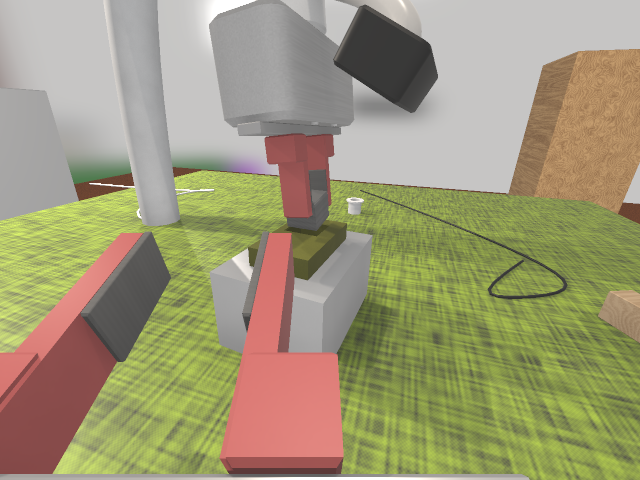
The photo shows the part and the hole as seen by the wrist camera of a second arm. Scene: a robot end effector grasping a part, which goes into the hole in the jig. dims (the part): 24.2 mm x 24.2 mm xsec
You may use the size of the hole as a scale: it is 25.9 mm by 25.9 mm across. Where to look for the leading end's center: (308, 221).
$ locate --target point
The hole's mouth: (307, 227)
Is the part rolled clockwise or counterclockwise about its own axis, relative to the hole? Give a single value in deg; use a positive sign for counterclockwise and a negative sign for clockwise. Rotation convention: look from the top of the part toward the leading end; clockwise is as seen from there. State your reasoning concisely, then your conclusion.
Across its leading end, its midline runs from (295, 219) to (322, 223)
Matched to the hole, that would run from (295, 219) to (322, 223)
So it's rolled about 0°
So: 0
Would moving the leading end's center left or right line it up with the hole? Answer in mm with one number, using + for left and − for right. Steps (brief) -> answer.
Leading end at (308, 221), hole at (307, 227)
Gap along the axis ≈ 5.0 mm
Pushed straight in, it lands at (308, 227)
Its miss has a component of 0.8 px right
Scale that way ≈ 1.28 px/mm
Offset = 0.8 / 1.28 = 0.6 mm
So: 0.6
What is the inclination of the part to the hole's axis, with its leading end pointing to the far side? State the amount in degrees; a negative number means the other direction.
9
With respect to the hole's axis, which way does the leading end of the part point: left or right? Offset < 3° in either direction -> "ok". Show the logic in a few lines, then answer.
Leading end at (308, 221)
10 mm back along its center line: (307, 210)
If it were straight, that would be at (308, 209)
The difference has a component of 1.2 px left
At about 1.31 px/mm, that's 1.2 / 1.31 = 0.9 mm
Its top leans asin(0.9 / 10) = 5° that way, so its leading end points right
So: right
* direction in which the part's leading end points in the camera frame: [0.07, 0.85, 0.51]
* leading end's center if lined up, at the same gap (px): (308, 221)
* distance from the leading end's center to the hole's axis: 0.7 mm
